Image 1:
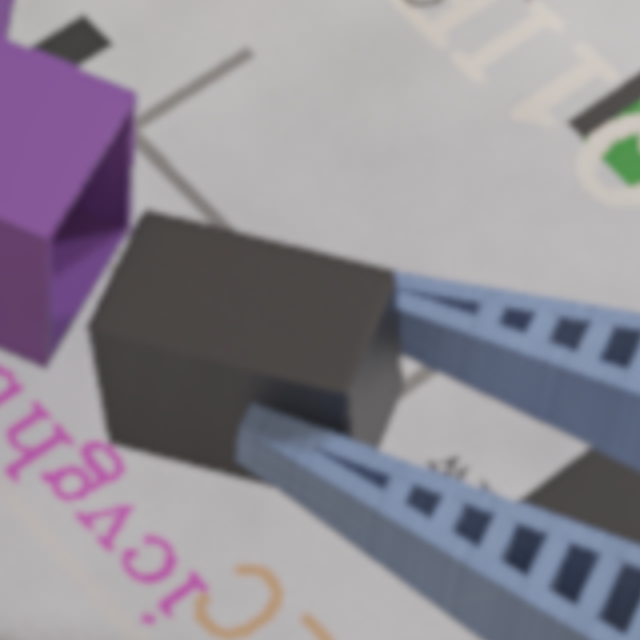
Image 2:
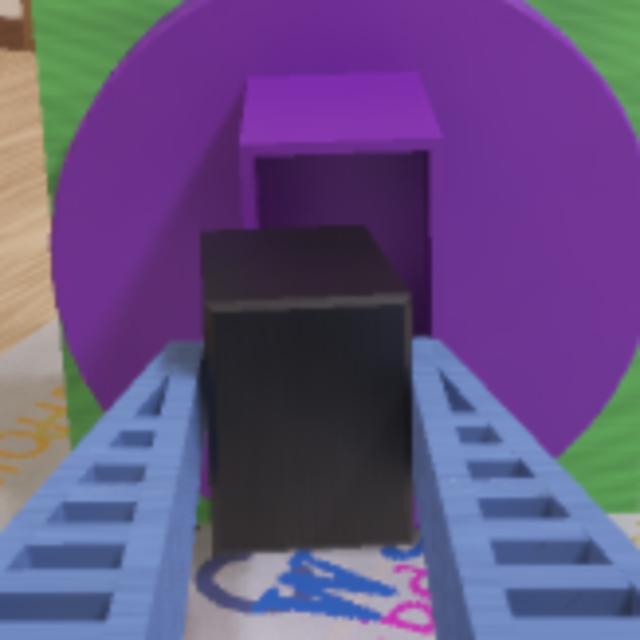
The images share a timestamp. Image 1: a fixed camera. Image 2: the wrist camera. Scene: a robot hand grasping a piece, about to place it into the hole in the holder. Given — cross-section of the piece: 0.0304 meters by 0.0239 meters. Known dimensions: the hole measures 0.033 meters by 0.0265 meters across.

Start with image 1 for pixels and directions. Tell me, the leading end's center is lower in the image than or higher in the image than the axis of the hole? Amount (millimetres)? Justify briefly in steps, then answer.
Leading end at (122,326), hole at (91,232)
Gap along the axis ≈ 10.1 mm
Pushed straight in, it lands at (64,301)
Its miss has a component of 74.2 px down in the image
Scale that way ≈ 6.48 px/mm
Offset = 74.2 / 6.48 = 11.5 mm
Final answer: Lower, 11.5 mm
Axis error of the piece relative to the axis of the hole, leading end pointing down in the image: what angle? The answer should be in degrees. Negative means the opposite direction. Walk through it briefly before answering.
Leading end at (122,326)
30 mm back along its center line: (305,372)
If it were straight, that would be at (298,401)
The difference has a component of 28.7 px up in the image
At about 6.58 px/mm, that's 28.7 / 6.58 = 4.4 mm
Its rear end leans asin(4.4 / 30) = 8° that way, so its leading end points down in the image
Final answer: 8
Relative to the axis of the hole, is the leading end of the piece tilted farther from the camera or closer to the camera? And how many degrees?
Farther, 4°
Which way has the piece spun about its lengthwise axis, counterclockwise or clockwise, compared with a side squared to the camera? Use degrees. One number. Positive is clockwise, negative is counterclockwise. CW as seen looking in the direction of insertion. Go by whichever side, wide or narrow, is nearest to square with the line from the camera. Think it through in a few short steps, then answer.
Across its leading end, its midline runs from (95,381) to (148,271)
Square to the camera, that would run from (104,395) to (140,256)
So it's rolled about 33° clockwise
Final answer: 33
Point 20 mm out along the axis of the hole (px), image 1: (208,281)
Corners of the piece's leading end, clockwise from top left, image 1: (139,215), (156,326), (105,435), (85,325)
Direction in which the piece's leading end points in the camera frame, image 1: [-0.94, -0.22, 0.24]
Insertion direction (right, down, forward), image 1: [-0.91, -0.37, 0.18]
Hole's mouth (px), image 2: (343,257)
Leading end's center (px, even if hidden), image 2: (284,328)
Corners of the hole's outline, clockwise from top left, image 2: (252,156), (430,150), (431,355), (261,360)
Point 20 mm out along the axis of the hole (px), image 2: (349,310)
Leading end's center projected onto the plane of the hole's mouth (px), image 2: (284,301)
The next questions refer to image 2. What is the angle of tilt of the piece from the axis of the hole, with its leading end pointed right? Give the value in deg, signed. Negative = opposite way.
-5
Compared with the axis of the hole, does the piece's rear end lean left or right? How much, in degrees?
Right, 5°
